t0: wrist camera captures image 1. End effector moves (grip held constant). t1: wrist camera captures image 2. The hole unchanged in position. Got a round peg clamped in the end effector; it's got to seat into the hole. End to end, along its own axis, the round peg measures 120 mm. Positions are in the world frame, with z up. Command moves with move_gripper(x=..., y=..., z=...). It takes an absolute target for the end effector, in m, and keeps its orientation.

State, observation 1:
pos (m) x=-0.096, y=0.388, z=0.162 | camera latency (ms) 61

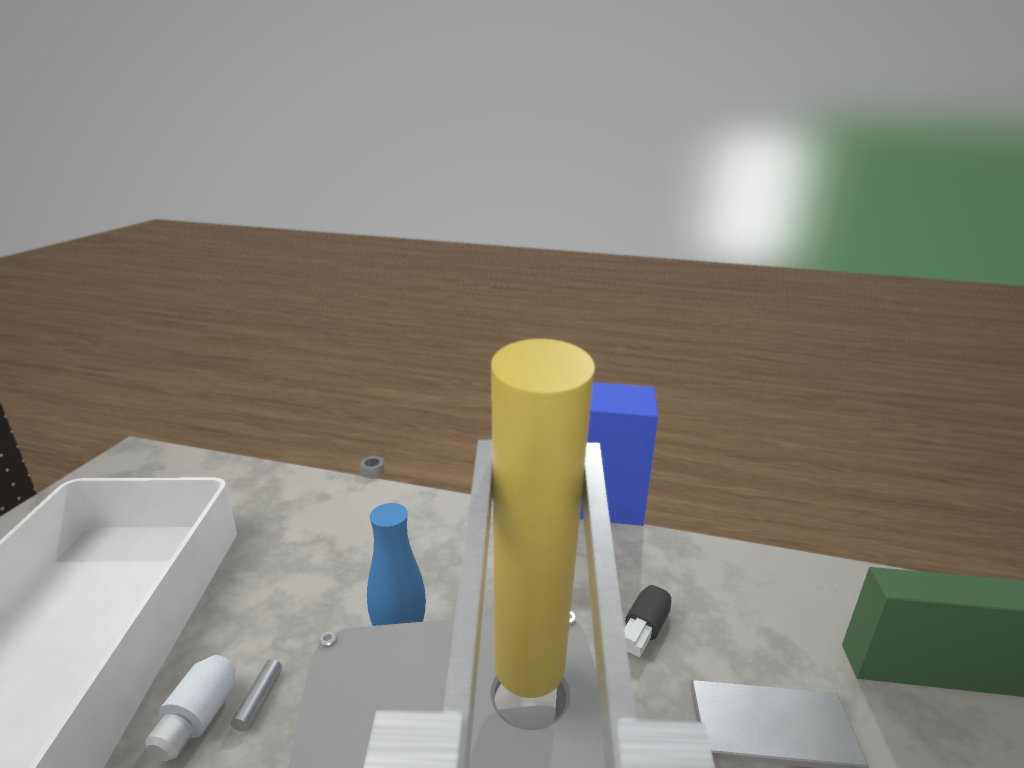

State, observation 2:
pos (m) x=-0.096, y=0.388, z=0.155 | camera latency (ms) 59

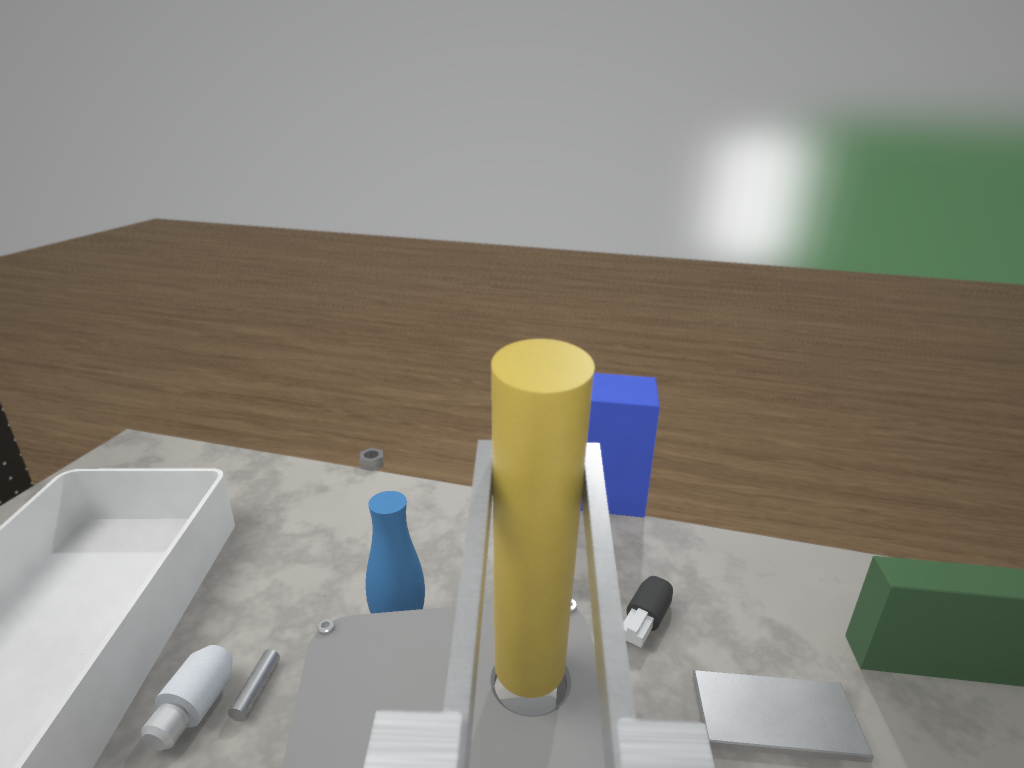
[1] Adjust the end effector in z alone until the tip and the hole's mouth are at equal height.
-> move_gripper(x=-0.096, y=0.388, z=0.147)
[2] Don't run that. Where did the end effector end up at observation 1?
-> x=-0.096, y=0.388, z=0.162
